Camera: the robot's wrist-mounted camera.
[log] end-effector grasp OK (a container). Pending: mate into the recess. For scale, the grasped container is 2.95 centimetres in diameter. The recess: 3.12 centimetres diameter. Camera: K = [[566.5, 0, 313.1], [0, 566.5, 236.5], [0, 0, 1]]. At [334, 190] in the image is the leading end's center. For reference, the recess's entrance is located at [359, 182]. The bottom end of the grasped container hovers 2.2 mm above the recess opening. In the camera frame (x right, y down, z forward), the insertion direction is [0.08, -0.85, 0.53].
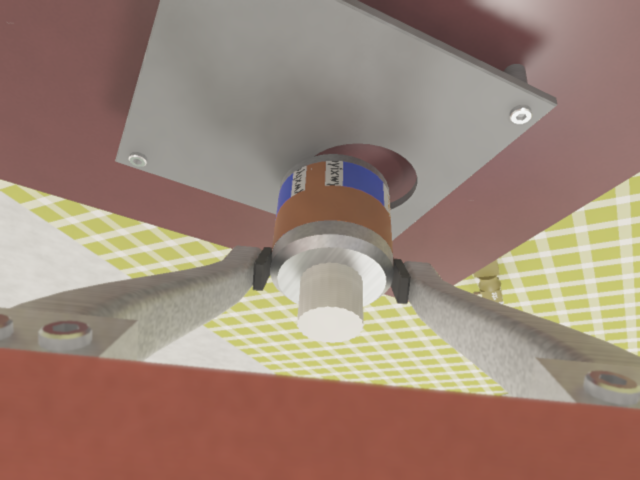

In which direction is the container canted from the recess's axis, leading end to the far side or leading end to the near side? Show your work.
If it were straight, the container would be seen about 53° from end-on
It's seen about 44° from end-on
Its back end leans 53 - 44 = 9° to the near side, so its leading end points to the far side
Answer: Far side
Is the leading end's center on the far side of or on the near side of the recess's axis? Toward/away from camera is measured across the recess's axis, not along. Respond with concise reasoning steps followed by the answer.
Leading end at [334, 190], recess at [359, 182]
Gap along the axis ≈ 2.2 mm
Pushed straight in, it lands at [334, 184]
Its miss has a component of 3.6 px to the far side
Scale that way ≈ 2.25 px/mm
Offset = 3.6 / 2.25 = 1.6 mm
Answer: Far side
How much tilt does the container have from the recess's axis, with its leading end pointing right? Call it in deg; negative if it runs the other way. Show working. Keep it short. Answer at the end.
Leading end at [334, 190]
30 mm back along its center line: [331, 279]
If it were straight, that would be at [326, 289]
The difference has a component of 4.6 px right
At about 4.16 px/mm, that's 4.6 / 4.16 = 1.1 mm
Its back end leans asin(1.1 / 30) = 2° that way, so its leading end points left
Answer: -2
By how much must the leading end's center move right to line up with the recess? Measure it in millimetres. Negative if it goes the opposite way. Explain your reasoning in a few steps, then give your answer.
Leading end at [334, 190], recess at [359, 182]
Gap along the axis ≈ 2.2 mm
Pushed straight in, it lands at [334, 184]
Its miss has a component of 24.3 px left
Scale that way ≈ 3.68 px/mm
Offset = 24.3 / 3.68 = 6.6 mm
Answer: 6.6
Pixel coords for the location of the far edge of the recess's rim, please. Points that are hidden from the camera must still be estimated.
[356, 214]
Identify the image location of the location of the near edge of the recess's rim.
[362, 143]
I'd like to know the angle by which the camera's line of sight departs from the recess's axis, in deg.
52 degrees
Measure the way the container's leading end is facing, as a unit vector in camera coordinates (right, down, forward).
[0.04, -0.75, 0.66]
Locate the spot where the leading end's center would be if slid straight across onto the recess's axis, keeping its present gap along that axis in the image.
[358, 188]
